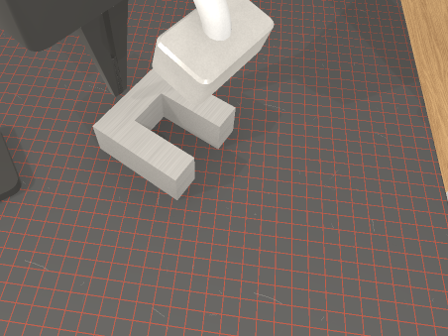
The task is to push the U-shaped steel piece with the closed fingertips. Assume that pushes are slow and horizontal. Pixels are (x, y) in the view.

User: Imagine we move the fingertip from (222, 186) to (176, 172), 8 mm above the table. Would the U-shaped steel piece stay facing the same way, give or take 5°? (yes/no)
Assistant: no
